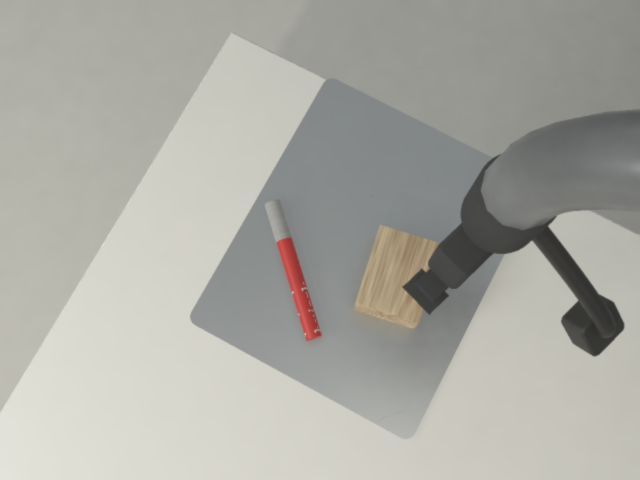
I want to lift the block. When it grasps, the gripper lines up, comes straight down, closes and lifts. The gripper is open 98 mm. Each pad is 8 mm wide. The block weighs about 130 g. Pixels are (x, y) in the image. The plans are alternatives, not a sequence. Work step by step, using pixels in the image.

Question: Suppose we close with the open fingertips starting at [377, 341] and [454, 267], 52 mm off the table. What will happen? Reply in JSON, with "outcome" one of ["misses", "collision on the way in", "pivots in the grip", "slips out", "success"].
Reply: Way in: clear.
Between the pads: nothing. They close 4 mm short of it.
Answer: {"outcome": "misses"}

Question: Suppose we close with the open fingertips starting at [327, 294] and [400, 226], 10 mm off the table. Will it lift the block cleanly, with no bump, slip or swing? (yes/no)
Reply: Way in: clear.
The fingers overlap it by 37 mm from their tips.
They meet a corner or a slope.
That's too steep for friction to hold.
Answer: no

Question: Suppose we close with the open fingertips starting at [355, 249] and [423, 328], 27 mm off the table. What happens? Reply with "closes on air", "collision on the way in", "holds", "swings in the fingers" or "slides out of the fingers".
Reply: Way in: clear.
The fingers overlap it by 20 mm from their tips.
Width at the pads: 74 mm
Once gripped, the pads press on it about 20° from head-on.
Weight: about 130 g
Center of mass: [397, 277], 16 mm horizontally from the middle of where it's gripped
The pads can hold that.
Answer: holds

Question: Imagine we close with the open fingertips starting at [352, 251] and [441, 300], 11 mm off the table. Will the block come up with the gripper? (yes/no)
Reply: Way in: clear.
The fingers overlap it by 37 mm from their tips.
Width at the pads: 62 mm
Once gripped, the pads press on it about 10° from head-on.
Weight: about 130 g
Center of mass: [397, 277], 4 mm horizontally from the middle of where it's gripped
The pads can hold that.
Answer: yes

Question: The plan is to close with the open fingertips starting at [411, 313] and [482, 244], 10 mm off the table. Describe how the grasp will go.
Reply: Way in: a finger hits the block at [417, 311].
Answer: A finger hits the block on the way in.

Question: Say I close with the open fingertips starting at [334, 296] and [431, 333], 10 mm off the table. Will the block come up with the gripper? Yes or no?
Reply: Way in: clear.
The fingers overlap it by 37 mm from their tips.
Width at the pads: 60 mm
Once gripped, the pads press on it head-on.
Weight: about 130 g
Center of mass: [397, 277], 38 mm horizontally from the middle of where it's gripped
The pads can hold that.
Answer: Yes
